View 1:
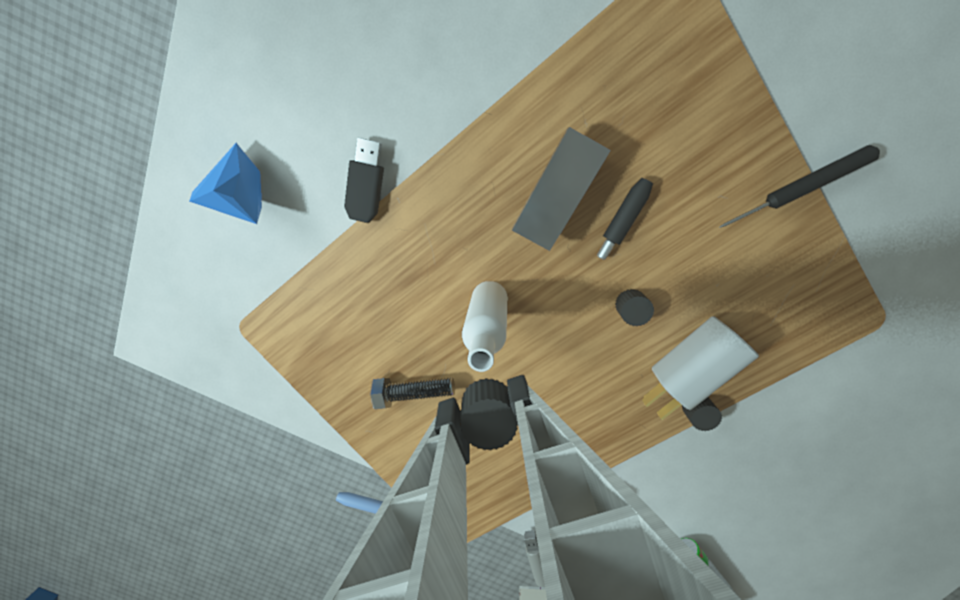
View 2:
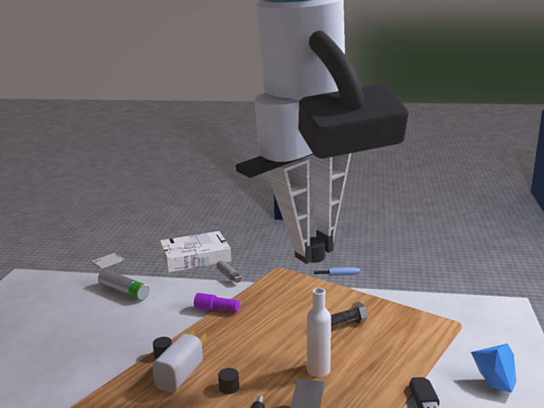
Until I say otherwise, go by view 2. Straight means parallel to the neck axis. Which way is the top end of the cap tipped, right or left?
It's tipped left.
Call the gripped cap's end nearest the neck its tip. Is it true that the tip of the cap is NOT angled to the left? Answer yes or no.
yes
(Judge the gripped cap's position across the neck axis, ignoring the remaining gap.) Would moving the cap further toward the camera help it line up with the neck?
No
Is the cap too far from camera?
No
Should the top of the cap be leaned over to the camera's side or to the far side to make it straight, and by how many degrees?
To the far side, 5 degrees.
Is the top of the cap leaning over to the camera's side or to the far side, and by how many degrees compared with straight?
To the camera's side, 5 degrees.
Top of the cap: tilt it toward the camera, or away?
Away
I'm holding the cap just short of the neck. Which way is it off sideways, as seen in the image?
Left.
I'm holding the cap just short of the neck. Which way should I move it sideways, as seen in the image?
Right.
